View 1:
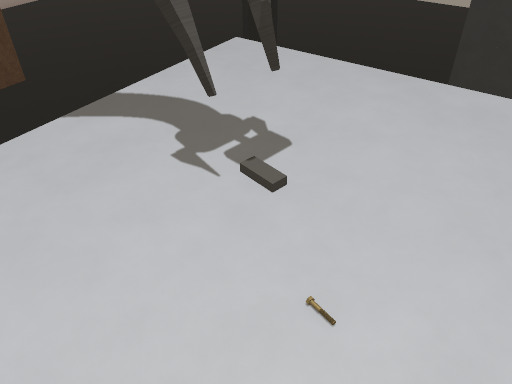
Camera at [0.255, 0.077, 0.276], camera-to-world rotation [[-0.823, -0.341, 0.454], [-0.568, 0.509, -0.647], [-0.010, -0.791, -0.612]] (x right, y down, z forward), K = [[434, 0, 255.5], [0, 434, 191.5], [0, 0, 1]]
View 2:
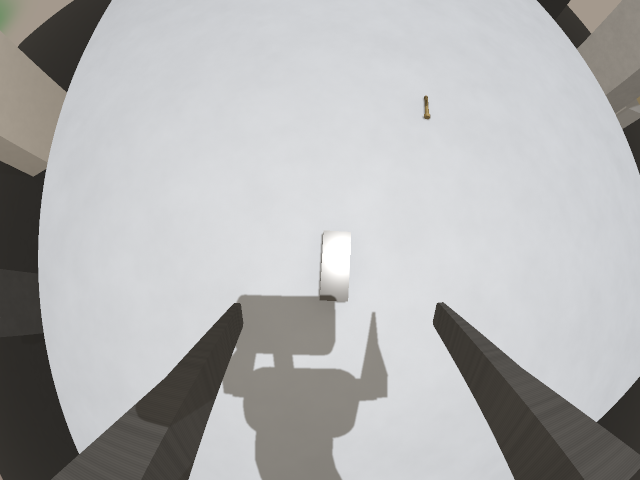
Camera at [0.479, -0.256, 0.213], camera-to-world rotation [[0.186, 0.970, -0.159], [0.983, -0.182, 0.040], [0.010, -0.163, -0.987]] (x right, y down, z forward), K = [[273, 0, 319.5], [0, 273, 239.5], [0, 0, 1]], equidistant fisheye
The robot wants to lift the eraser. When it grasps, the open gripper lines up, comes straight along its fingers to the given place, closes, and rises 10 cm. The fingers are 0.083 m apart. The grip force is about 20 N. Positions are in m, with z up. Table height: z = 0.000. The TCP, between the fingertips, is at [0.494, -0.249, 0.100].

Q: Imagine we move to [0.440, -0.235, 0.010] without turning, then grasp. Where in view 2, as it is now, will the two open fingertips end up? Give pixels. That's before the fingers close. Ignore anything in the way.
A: [280, 227] and [388, 229]

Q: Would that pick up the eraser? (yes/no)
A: yes

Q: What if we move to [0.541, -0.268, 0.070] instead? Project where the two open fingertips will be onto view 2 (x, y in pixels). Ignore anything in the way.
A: [242, 393] and [392, 394]

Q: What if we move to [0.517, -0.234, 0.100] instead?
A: [287, 360] and [469, 350]

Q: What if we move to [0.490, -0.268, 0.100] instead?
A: [200, 310] and [393, 315]

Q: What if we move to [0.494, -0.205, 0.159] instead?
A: [375, 306] and [605, 283]

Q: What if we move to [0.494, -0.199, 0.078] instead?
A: [352, 291] and [493, 285]

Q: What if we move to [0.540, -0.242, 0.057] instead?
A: [290, 379] and [426, 374]

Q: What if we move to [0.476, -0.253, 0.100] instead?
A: [227, 272] and [419, 273]

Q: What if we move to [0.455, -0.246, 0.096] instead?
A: [239, 224] and [420, 226]
